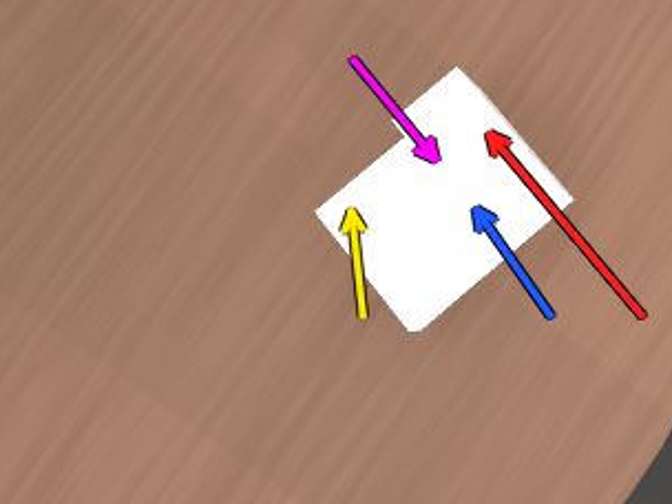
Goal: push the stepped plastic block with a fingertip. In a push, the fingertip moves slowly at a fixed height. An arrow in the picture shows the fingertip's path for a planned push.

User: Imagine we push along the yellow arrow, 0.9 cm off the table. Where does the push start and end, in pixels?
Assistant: From [363, 316] to [351, 211]

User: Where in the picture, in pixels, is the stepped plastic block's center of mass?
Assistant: [460, 188]

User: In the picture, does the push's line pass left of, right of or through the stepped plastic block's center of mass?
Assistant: Left of it

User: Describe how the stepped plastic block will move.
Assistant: It slides, and turns clockwise by about 25° (seen from above).
